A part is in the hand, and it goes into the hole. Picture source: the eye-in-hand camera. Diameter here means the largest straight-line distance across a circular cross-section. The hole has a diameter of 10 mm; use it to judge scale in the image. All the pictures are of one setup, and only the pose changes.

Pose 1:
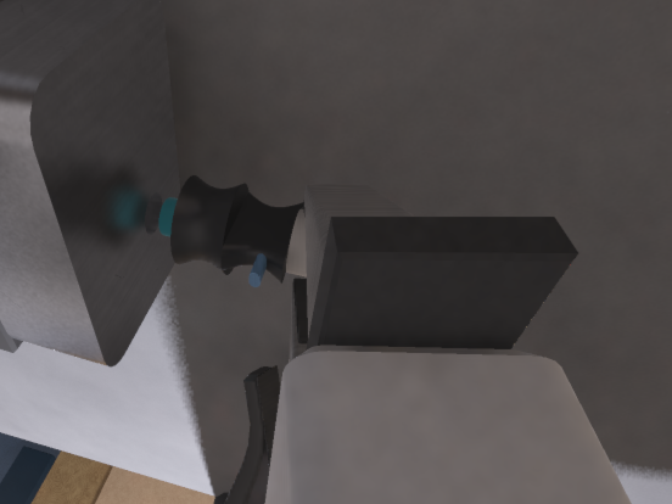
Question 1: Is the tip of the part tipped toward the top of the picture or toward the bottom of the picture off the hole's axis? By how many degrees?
0°
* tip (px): (166, 216)
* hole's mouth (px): (153, 213)

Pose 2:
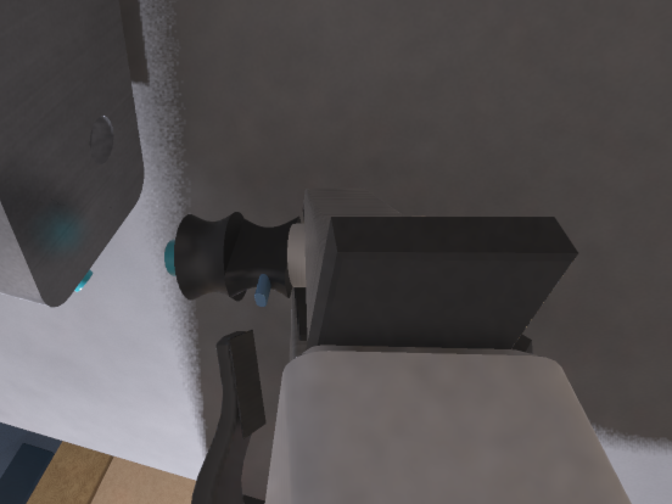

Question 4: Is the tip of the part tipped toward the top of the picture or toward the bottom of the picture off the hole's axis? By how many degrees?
down, 13°
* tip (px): (172, 257)
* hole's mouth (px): (102, 140)

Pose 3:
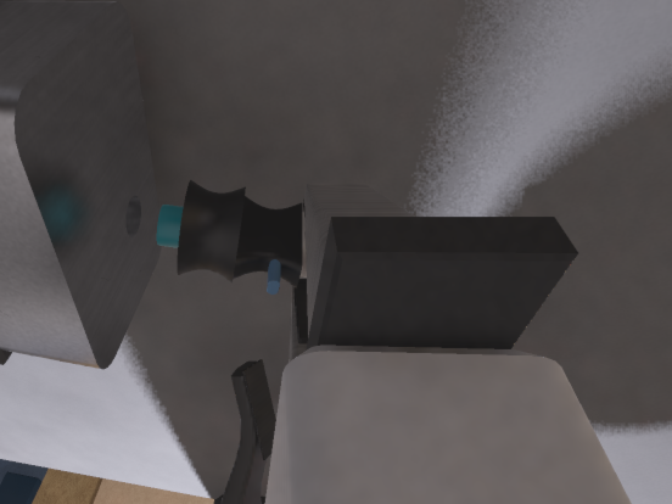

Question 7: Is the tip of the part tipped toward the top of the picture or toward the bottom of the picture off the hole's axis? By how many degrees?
up, 1°
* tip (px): (160, 224)
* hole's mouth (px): (133, 216)
